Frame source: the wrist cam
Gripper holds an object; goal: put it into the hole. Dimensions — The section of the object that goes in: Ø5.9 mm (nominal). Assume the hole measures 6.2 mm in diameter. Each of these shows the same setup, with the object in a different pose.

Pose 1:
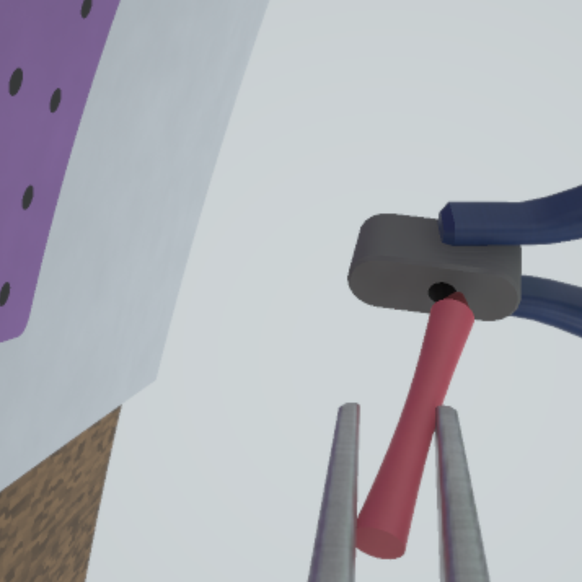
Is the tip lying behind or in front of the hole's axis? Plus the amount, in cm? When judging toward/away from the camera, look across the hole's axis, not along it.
in front, 0.1 cm
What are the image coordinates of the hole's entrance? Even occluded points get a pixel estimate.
[442, 293]
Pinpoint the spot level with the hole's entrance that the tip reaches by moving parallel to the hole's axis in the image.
[459, 290]
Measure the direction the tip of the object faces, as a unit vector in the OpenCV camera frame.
[0.27, -0.69, 0.67]

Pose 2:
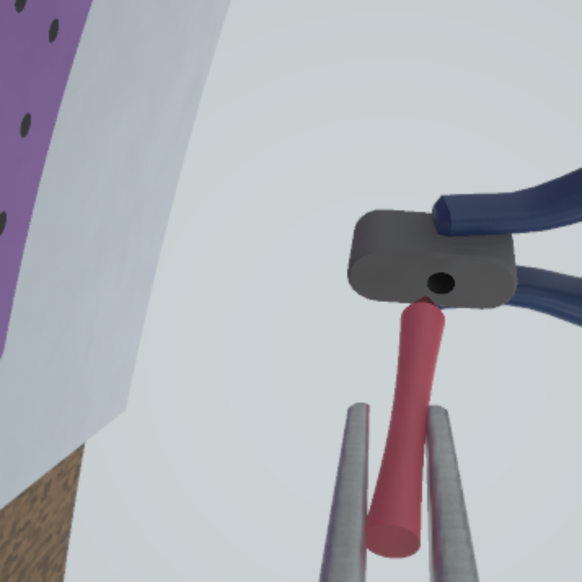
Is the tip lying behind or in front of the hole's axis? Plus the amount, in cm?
0.0 cm
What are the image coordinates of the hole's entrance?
[441, 283]
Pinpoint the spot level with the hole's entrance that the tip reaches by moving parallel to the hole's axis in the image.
[426, 282]
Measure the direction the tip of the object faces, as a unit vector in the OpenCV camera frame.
[0.12, -0.66, 0.74]

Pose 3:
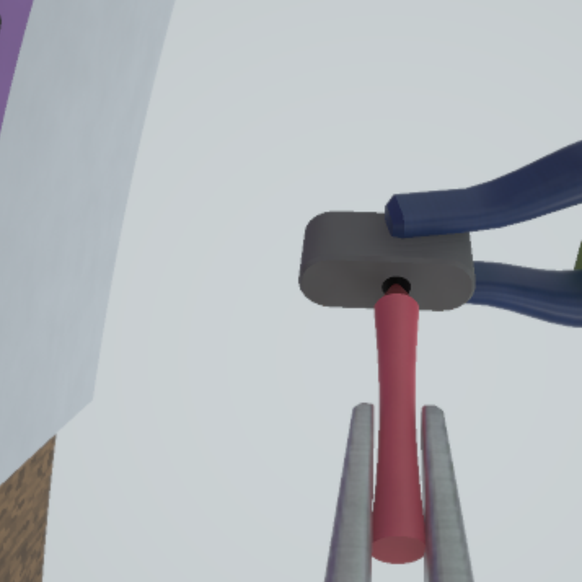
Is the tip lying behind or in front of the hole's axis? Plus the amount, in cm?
0.0 cm
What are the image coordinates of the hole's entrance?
[396, 287]
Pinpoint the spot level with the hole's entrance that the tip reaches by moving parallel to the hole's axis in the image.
[396, 287]
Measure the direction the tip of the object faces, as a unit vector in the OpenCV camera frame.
[0.00, -0.73, 0.68]

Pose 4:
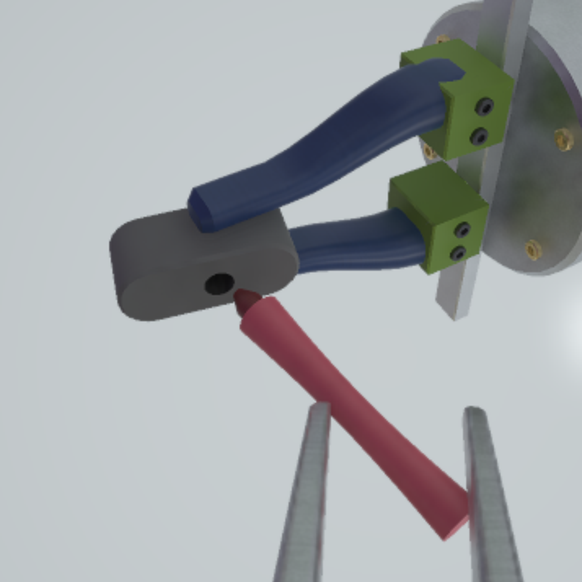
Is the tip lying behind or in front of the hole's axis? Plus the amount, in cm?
0.0 cm
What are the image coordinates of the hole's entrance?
[219, 284]
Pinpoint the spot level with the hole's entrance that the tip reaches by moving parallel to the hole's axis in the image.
[233, 279]
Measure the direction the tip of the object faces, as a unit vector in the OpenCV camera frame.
[-0.68, -0.66, 0.31]

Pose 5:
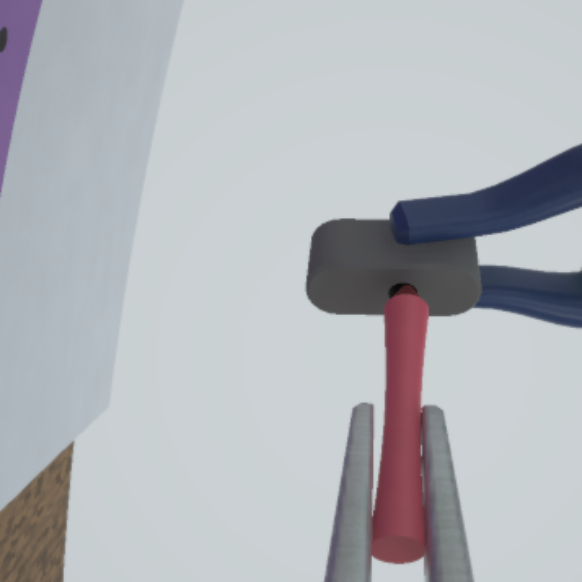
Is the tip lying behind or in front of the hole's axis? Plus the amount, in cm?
in front, 0.1 cm
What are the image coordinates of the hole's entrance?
[402, 293]
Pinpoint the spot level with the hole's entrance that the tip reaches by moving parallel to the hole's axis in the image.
[407, 288]
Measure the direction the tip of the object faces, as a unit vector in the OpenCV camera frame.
[0.04, -0.73, 0.69]

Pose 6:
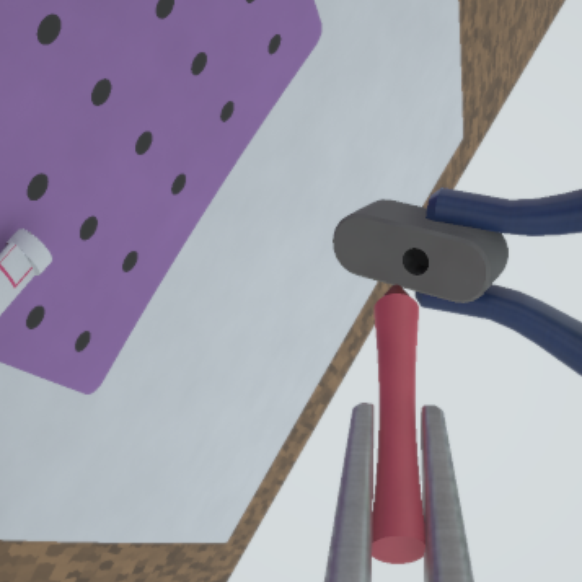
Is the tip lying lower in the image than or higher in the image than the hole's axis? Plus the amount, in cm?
lower, 0.3 cm
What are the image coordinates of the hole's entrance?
[415, 261]
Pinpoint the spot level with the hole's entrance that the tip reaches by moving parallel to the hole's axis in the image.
[411, 276]
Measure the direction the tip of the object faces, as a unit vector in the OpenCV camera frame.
[0.00, -0.73, 0.68]
